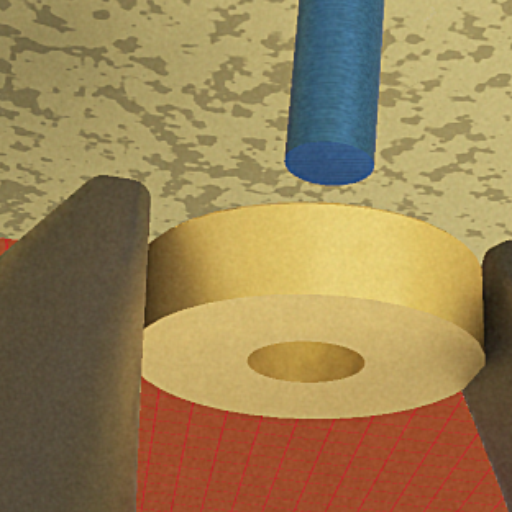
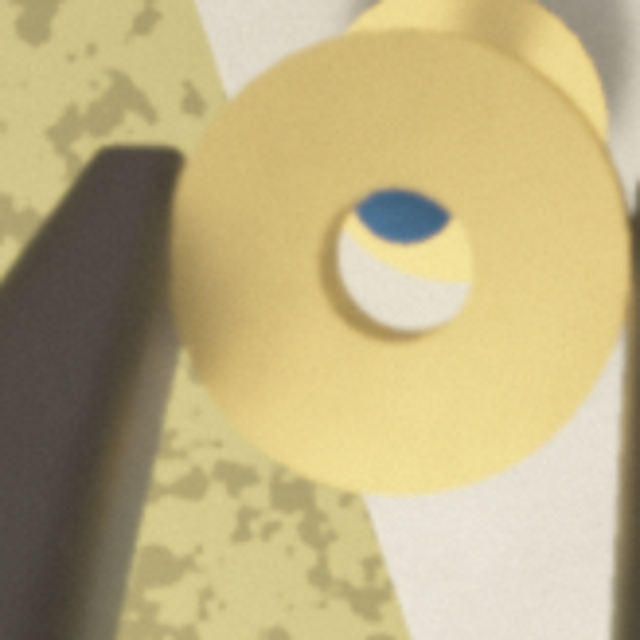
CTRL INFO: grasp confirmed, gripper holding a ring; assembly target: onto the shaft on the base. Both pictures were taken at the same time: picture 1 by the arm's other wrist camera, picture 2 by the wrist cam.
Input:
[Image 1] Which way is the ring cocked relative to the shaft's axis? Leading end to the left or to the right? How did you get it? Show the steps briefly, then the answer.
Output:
Leading end at [307, 275]
10 mm back along its center line: [305, 403]
If it were straight, that would be at [296, 401]
The difference has a component of 8.5 px to the right
At about 14.08 px/mm, that's 8.5 / 14.08 = 0.6 mm
Its tail end leans asin(0.6 / 10) = 3° that way, so its leading end points to the left
Answer: Left

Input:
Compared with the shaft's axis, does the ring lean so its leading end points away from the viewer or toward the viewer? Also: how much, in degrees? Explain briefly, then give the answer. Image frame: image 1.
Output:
Leading end at [307, 275]
10 mm back along its center line: [305, 403]
If it were straight, that would be at [296, 401]
The difference has a component of 1.5 px away from the viewer
At about 5.01 px/mm, that's 1.5 / 5.01 = 0.3 mm
Its tail end leans asin(0.3 / 10) = 2° that way, so its leading end points toward the viewer
Answer: 2 degrees toward

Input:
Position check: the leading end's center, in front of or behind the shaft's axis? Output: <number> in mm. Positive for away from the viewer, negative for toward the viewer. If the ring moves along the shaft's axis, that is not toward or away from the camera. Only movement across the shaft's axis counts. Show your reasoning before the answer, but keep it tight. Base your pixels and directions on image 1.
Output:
Leading end at [307, 275], shaft at [329, 164]
Gap along the axis ≈ 11.2 mm
Pushed straight on, it lands at [317, 144]
Its miss has a component of 18.4 px toward the viewer
Scale that way ≈ 6.35 px/mm
Offset = 18.4 / 6.35 = 2.9 mm
Answer: -2.9

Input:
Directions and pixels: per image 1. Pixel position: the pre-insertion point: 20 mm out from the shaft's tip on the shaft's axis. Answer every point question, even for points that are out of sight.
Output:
[311, 401]

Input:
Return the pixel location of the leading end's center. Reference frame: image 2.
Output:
[412, 254]

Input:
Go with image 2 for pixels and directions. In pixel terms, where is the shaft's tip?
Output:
[404, 189]

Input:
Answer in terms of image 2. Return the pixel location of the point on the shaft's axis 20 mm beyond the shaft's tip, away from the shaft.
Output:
[374, 221]

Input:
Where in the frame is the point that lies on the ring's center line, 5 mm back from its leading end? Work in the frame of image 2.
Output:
[399, 262]

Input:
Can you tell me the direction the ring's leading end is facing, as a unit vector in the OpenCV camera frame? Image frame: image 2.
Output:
[0.15, -0.16, 0.98]

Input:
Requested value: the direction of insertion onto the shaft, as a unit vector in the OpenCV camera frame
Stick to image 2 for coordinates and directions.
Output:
[0.08, -0.18, 0.98]

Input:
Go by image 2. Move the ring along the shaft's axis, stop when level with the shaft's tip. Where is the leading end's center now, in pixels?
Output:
[426, 234]
